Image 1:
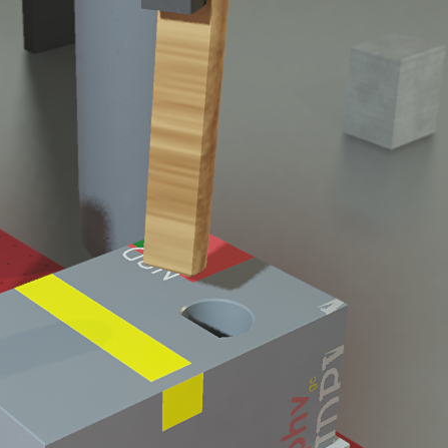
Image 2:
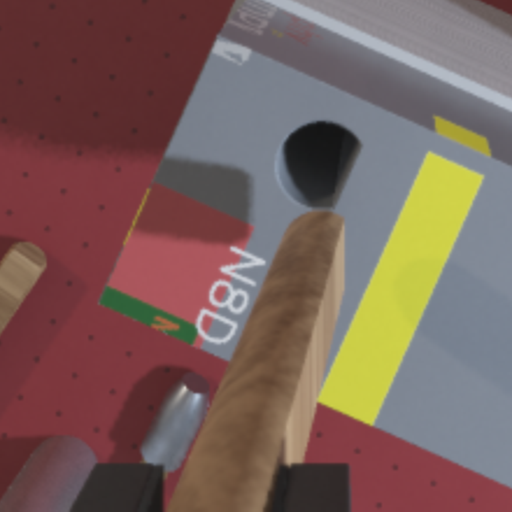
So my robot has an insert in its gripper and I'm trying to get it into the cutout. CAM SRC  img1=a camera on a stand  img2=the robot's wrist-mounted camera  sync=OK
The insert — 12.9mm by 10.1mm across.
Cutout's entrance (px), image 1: (216, 317)
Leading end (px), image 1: (174, 266)
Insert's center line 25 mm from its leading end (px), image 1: (182, 151)
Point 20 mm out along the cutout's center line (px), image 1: (220, 230)
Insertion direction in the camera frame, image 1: [0.04, 0.89, 0.46]
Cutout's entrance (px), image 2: (321, 166)
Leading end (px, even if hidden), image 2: (322, 249)
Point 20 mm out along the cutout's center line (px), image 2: (310, 217)
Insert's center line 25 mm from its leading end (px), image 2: (294, 335)
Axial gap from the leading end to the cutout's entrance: 10.2 mm
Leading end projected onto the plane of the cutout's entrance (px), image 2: (326, 220)
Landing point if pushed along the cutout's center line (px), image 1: (173, 309)
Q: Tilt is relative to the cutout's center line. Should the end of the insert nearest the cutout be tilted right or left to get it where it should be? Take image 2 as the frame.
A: left
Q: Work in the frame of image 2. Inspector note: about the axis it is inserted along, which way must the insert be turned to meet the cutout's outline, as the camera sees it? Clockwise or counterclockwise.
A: clockwise
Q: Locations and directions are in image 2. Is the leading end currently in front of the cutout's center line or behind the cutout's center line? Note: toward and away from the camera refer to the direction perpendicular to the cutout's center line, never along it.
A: Behind
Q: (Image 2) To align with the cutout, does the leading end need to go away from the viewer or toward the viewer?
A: Toward
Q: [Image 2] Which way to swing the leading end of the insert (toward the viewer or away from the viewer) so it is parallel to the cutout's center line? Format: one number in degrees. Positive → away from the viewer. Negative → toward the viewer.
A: -1
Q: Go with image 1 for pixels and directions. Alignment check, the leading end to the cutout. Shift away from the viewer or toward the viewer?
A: Toward
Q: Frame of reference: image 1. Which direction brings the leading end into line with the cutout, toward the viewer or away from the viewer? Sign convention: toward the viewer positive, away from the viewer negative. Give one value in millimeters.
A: +2.7
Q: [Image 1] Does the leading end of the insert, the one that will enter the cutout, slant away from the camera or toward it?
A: toward
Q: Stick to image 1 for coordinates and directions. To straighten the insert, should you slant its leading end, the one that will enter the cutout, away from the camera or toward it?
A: away
